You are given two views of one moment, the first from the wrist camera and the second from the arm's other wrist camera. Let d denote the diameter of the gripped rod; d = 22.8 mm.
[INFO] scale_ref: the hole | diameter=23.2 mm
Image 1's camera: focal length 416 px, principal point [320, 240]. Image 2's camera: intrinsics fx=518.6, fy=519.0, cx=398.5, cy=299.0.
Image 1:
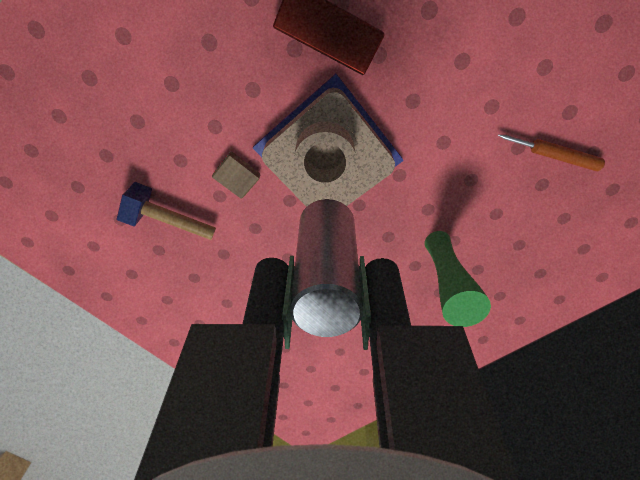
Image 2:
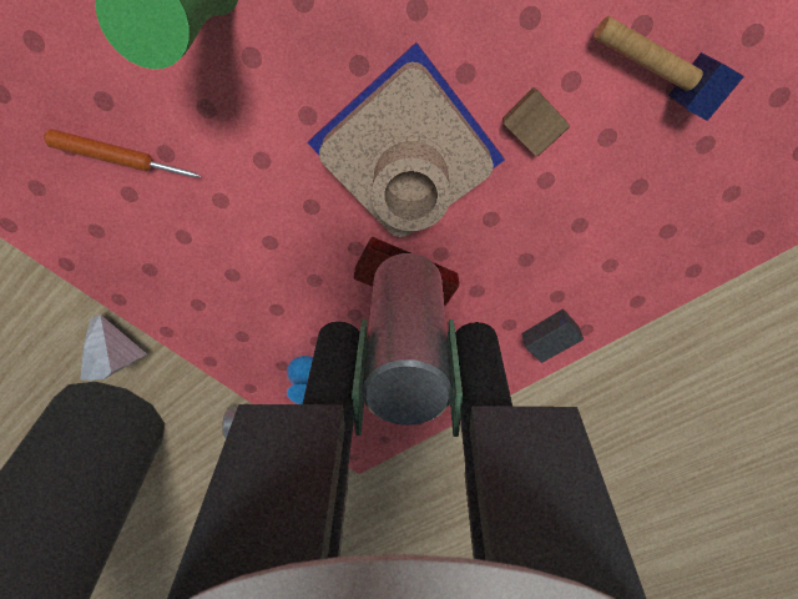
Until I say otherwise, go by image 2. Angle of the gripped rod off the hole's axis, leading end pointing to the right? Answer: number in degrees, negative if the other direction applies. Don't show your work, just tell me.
0

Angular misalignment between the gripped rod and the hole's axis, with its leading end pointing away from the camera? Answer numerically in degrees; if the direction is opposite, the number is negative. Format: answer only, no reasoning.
3

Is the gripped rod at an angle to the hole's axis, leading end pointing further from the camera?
yes
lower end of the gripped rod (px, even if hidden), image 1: [327, 221]
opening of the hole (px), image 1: [325, 163]
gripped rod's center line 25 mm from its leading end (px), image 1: [326, 257]
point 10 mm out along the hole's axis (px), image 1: [325, 170]
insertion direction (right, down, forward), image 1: [0.01, -0.53, 0.85]
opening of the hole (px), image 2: [411, 196]
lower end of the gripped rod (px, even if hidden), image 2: [407, 281]
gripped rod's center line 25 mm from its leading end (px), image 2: [407, 326]
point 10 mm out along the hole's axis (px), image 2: [410, 206]
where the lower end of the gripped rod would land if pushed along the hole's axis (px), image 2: [408, 195]
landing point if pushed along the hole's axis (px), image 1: [326, 163]
